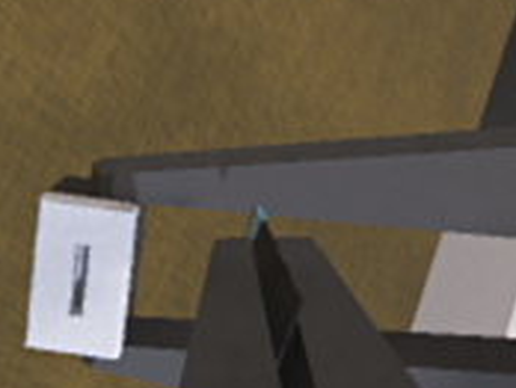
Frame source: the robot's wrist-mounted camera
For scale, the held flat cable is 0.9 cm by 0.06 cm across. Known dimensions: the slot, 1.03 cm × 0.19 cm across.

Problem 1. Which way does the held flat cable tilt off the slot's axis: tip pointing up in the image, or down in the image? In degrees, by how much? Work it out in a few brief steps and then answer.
Tip at (244, 233)
30 mm back along its center line: (266, 292)
If it were straight, that would be at (246, 289)
The difference has a component of 2.7 px down in the image
At about 8.91 px/mm, that's 2.7 / 8.91 = 0.3 mm
Its rear end leans asin(0.3 / 30) = 1° that way, so its tip points up in the image
Answer: up, 1 deg

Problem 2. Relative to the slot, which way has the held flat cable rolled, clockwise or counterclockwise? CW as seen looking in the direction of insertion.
clockwise

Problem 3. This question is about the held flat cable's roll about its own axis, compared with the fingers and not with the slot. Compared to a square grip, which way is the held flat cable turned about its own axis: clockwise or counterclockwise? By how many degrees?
clockwise, 21 deg

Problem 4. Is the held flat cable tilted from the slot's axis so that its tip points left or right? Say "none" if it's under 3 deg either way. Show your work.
Tip at (244, 233)
30 mm back along its center line: (266, 292)
If it were straight, that would be at (246, 289)
The difference has a component of 20.9 px right
At about 9.25 px/mm, that's 20.9 / 9.25 = 2.3 mm
Its rear end leans asin(2.3 / 30) = 4° that way, so its tip points left
Answer: left

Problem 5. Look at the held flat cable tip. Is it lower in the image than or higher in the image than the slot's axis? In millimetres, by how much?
higher, 7.1 mm

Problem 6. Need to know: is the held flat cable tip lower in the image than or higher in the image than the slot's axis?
higher
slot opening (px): (78, 279)
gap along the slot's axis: 0.3 mm
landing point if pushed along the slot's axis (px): (244, 233)
